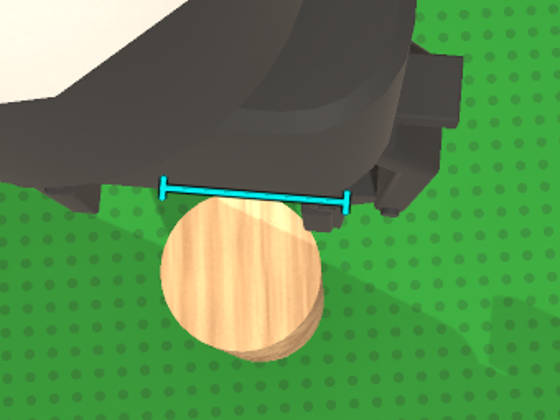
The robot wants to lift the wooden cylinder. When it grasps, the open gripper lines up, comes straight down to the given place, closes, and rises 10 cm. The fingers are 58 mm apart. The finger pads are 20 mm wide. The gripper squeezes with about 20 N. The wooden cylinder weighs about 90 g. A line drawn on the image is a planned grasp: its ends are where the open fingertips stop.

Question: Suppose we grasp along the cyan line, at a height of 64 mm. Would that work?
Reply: No.
